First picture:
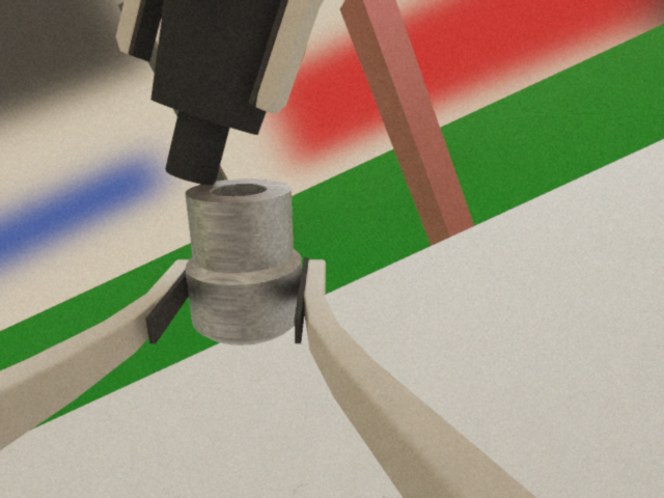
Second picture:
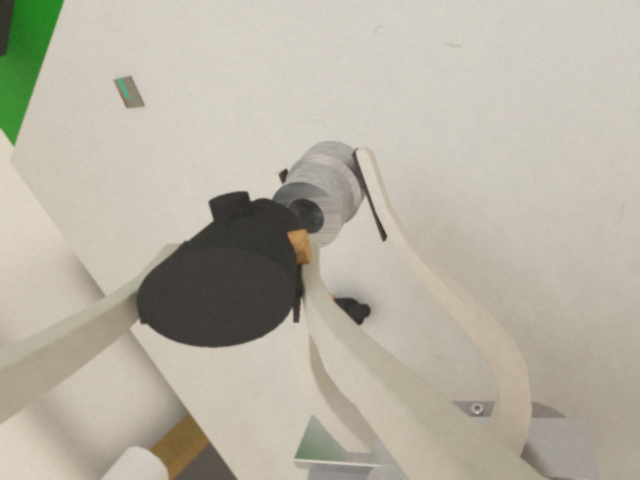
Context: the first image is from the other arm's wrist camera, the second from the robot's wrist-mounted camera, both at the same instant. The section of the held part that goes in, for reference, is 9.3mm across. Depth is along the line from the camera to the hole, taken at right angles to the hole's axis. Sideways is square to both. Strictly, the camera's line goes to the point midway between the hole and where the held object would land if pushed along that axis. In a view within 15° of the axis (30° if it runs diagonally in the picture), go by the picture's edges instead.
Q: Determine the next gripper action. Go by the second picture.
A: Tilt the held part's back end 5° left and 19° away from the camera, pivoting on its tip. Move the held part 8 mm right and 6 mm towards the camera. Then push it straight in.
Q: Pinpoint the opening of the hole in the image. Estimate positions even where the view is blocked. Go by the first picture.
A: (239, 189)
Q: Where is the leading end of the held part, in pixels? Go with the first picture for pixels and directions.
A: (190, 177)
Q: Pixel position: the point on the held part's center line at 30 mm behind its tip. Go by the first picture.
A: (231, 10)
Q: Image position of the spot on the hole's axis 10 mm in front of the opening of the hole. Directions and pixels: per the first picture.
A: (234, 133)
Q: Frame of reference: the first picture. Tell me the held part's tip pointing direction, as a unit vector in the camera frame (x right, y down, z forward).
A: [-0.31, 0.92, 0.24]
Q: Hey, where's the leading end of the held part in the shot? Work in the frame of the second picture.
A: (264, 215)
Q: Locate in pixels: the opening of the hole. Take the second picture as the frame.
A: (304, 216)
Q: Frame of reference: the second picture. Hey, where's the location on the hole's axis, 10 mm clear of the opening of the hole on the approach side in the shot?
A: (290, 237)
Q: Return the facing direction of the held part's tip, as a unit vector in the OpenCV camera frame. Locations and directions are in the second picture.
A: [0.06, -0.35, 0.93]
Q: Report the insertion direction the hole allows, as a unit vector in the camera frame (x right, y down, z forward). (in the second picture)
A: [0.31, -0.51, 0.80]
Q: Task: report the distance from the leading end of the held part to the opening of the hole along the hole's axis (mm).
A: 2 mm
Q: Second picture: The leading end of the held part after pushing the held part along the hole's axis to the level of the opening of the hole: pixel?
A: (267, 212)
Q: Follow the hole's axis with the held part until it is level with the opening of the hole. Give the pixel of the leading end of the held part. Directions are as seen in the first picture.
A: (191, 185)
